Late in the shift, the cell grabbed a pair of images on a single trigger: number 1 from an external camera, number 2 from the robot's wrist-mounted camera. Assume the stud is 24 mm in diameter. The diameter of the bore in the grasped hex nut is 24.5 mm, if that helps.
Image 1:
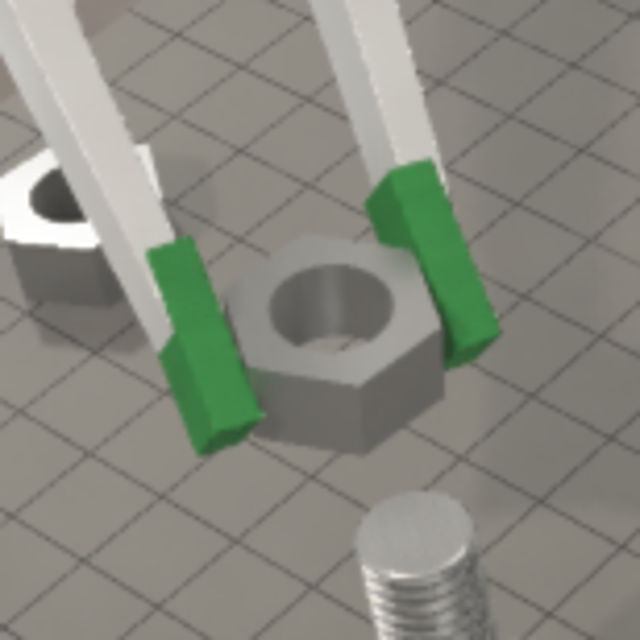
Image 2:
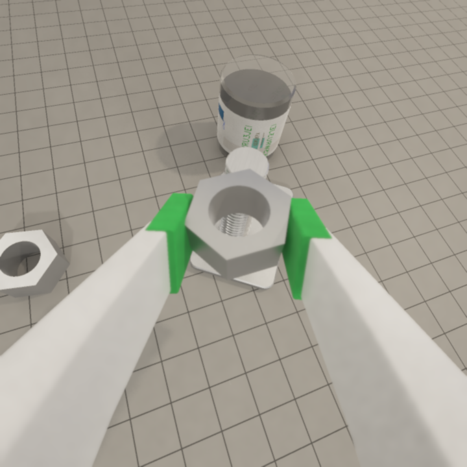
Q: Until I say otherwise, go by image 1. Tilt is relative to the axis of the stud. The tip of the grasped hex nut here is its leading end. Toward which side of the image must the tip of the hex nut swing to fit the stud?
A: Right

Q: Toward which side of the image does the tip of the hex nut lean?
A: Left

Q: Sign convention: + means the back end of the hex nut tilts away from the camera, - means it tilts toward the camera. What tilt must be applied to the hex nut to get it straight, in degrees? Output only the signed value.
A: +3

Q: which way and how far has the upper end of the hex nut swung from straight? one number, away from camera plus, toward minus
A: -3°

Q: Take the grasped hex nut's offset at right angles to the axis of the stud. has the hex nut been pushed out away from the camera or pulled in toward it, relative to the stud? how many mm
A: pushed out away from the camera, 44 mm
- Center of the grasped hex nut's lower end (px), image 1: (336, 379)
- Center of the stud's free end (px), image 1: (414, 531)
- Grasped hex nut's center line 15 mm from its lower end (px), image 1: (332, 327)
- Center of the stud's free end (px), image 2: (247, 163)
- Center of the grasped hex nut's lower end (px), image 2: (238, 235)
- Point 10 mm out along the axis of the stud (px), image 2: (250, 150)
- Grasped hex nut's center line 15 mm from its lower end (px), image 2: (239, 217)
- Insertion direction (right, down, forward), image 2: [-0.09, 0.43, 0.90]
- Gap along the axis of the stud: 3 mm
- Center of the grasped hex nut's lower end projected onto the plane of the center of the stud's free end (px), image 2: (237, 238)
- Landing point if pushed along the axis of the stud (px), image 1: (339, 389)

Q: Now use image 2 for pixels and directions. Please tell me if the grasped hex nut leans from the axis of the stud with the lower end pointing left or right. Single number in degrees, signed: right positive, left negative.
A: 6

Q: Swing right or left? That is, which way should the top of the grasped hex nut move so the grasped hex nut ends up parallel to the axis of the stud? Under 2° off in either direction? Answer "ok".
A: Right
